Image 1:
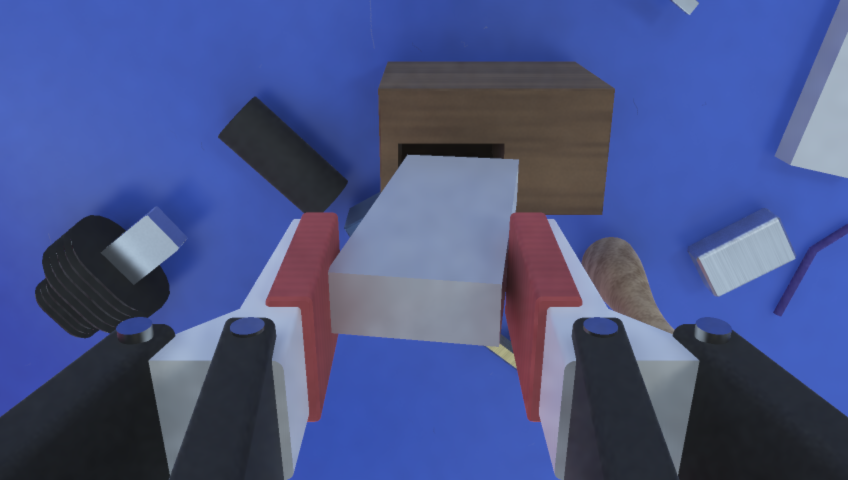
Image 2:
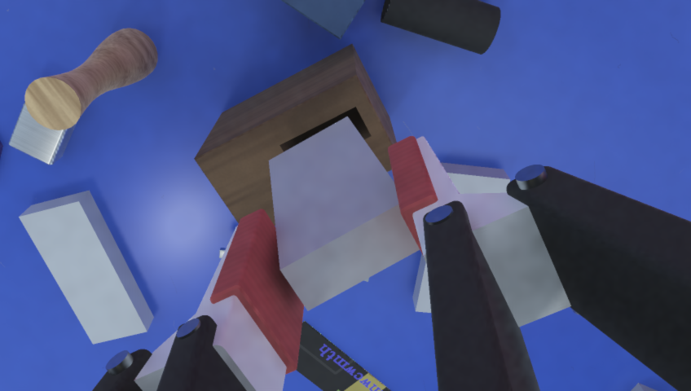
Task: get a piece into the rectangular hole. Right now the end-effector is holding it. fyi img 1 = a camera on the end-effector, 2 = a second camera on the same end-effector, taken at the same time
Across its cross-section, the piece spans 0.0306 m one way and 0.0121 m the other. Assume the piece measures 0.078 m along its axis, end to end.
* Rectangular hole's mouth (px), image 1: x=450, y=164
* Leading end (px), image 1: x=462, y=178
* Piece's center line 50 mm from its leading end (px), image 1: x=436, y=247
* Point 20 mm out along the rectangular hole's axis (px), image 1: x=453, y=184
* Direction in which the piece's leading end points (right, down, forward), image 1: [0.16, -0.37, 0.91]
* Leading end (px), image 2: x=316, y=153
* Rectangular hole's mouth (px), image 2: x=325, y=140
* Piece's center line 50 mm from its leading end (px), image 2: x=337, y=207
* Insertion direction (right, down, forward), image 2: [-0.02, -0.43, 0.90]
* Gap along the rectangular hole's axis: 11 mm
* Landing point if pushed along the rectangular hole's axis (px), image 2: x=317, y=141
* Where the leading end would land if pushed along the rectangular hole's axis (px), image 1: x=460, y=167
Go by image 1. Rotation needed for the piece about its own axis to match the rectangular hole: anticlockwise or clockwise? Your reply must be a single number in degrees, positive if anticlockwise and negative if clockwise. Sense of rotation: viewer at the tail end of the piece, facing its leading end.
0
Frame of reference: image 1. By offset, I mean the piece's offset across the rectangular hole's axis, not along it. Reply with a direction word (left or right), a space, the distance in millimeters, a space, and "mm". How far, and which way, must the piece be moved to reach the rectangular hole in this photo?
left 3 mm
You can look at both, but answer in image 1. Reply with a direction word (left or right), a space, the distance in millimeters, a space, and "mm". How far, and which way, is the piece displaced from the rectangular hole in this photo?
right 3 mm
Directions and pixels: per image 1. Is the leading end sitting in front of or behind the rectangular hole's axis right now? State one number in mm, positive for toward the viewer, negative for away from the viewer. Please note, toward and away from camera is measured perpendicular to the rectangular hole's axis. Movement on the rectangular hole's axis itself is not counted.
-1
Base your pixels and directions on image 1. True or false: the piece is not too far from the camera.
False
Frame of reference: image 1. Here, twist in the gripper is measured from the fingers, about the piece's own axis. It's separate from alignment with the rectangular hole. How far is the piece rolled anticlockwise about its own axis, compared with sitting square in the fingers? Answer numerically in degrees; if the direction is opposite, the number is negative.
0
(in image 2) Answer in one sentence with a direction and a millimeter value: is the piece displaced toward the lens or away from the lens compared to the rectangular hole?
It is displaced 1 mm away from the lens.
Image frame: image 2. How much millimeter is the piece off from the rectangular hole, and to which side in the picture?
3 mm to the left
